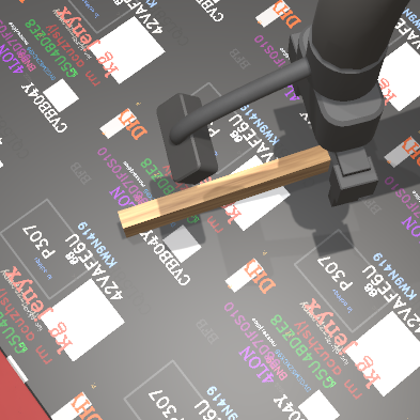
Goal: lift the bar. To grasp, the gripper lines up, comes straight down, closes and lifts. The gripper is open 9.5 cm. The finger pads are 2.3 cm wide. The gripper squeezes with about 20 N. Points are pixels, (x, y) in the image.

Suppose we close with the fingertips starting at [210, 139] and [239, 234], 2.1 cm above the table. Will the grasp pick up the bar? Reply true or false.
true
